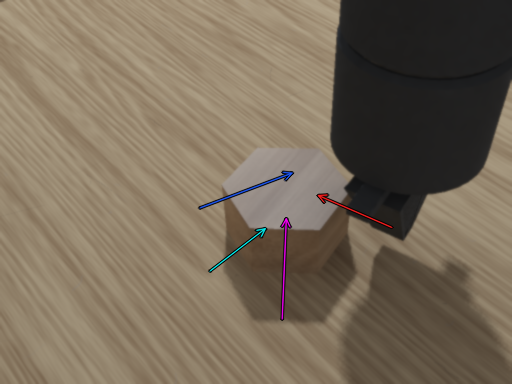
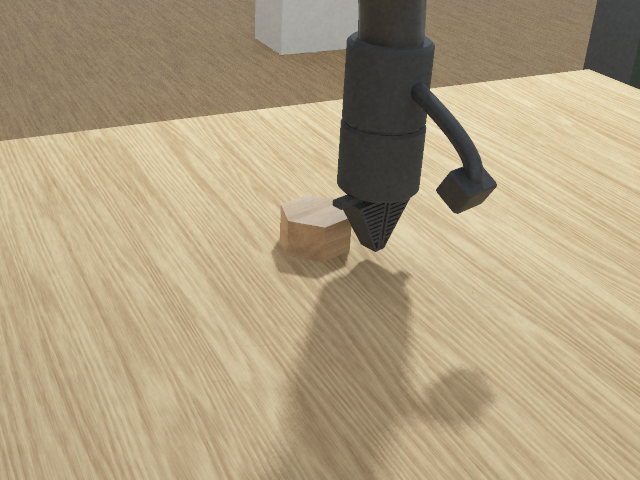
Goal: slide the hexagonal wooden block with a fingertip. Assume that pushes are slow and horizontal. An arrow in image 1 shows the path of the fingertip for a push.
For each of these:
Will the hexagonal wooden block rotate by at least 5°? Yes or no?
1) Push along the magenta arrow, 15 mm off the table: No
